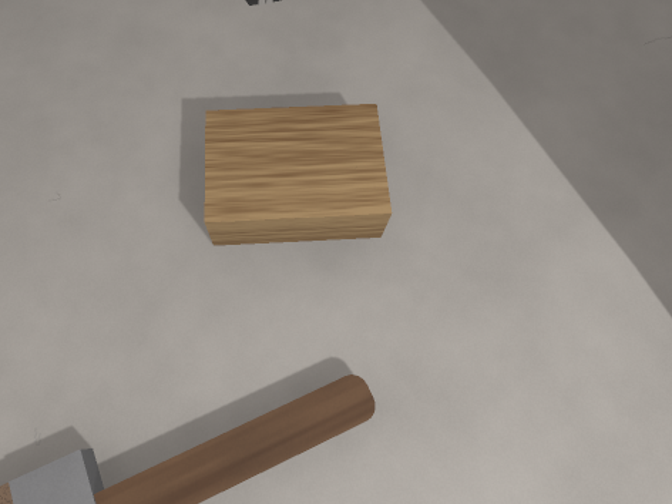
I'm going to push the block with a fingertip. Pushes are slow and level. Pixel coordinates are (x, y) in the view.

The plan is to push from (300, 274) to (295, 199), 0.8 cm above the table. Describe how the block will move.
It slides along with almost no turn.
